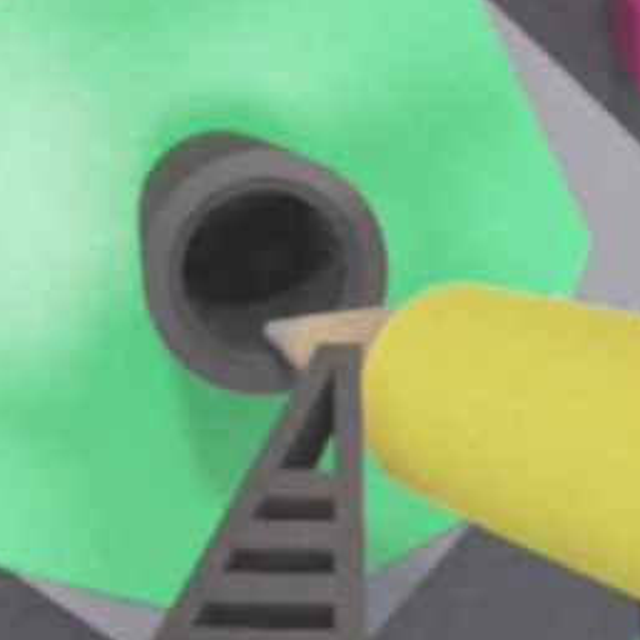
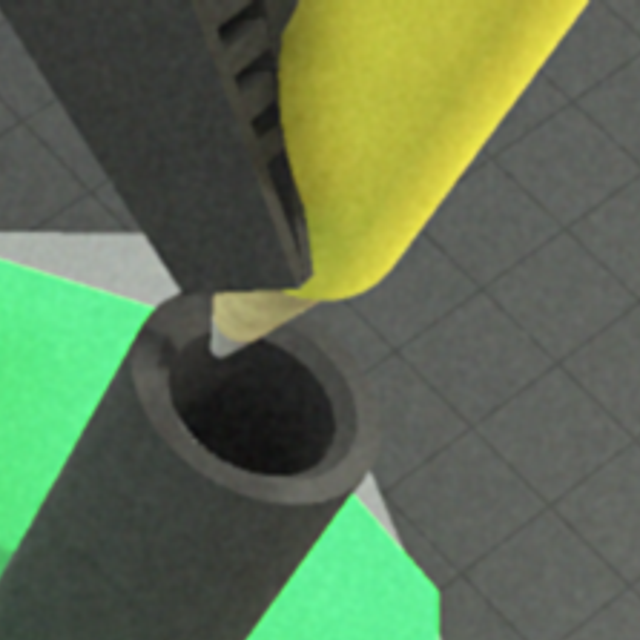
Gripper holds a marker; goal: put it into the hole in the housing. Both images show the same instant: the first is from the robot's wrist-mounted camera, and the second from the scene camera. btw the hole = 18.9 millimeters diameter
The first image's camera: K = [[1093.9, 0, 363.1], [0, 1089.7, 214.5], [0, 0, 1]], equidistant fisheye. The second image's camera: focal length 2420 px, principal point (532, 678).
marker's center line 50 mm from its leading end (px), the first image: (578, 430)
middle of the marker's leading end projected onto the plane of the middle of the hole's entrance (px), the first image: (270, 326)
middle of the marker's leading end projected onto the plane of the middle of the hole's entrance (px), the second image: (212, 361)
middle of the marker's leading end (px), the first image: (272, 330)

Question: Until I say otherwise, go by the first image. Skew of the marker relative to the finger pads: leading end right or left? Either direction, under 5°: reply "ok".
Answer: left
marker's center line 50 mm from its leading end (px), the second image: (359, 125)

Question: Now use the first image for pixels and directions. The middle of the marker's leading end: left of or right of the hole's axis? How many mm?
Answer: 0 mm

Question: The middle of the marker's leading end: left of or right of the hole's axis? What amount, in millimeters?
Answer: 0 mm
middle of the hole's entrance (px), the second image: (259, 393)
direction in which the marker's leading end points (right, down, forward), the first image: [-0.51, -0.06, 0.86]
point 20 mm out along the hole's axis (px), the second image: (336, 272)
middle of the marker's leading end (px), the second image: (219, 348)

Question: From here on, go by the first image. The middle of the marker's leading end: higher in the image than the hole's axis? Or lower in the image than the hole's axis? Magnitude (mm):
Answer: lower, 6 mm
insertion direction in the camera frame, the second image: [-0.46, 0.51, 0.73]
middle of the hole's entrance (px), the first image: (267, 275)

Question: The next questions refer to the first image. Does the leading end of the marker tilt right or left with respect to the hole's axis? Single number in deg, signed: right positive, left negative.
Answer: -19

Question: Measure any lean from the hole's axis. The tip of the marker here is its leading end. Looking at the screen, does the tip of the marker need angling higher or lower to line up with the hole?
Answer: Higher

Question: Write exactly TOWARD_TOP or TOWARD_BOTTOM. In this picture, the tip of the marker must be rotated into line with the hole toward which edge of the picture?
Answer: TOWARD_TOP
